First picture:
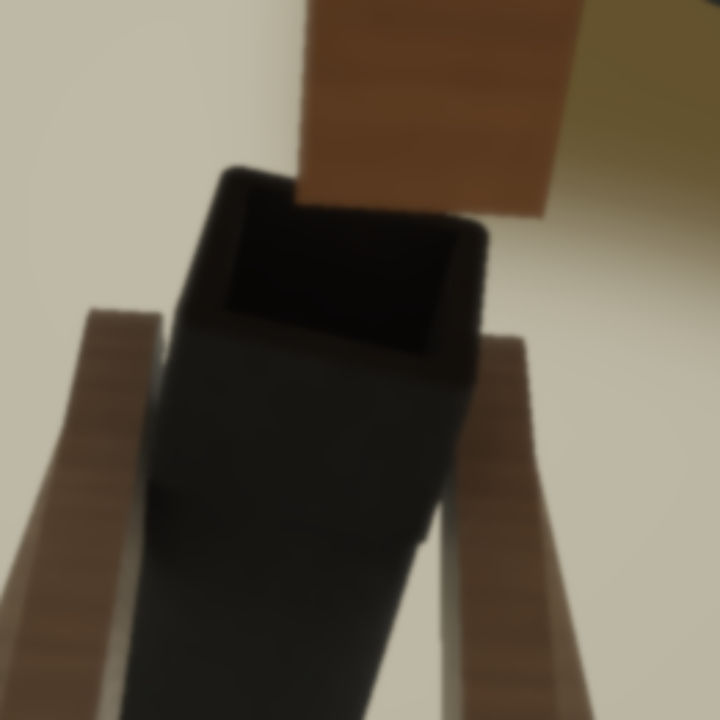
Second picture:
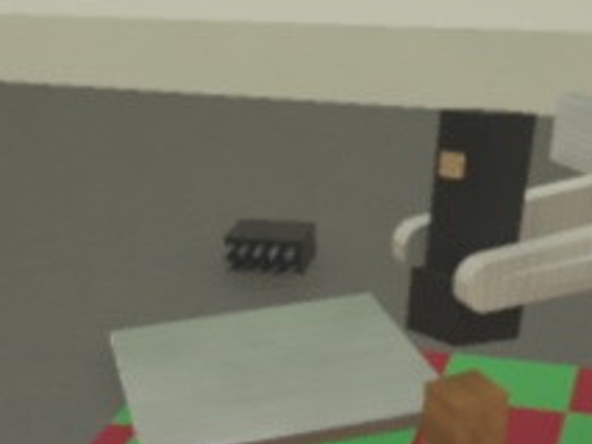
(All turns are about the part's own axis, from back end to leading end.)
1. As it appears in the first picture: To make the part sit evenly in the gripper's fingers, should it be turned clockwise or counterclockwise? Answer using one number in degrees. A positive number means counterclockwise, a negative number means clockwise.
6
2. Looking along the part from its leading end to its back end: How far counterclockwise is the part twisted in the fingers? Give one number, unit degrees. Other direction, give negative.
-6
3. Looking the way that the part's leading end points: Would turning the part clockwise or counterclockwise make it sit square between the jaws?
clockwise
